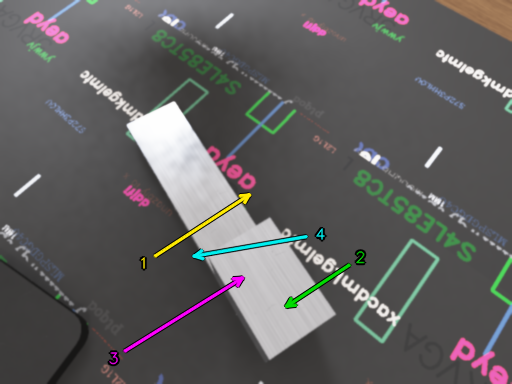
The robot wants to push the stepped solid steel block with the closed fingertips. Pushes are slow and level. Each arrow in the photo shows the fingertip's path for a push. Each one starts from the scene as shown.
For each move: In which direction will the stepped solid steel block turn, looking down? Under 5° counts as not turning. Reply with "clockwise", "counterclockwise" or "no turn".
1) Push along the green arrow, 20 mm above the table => clockwise
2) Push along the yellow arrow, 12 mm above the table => clockwise
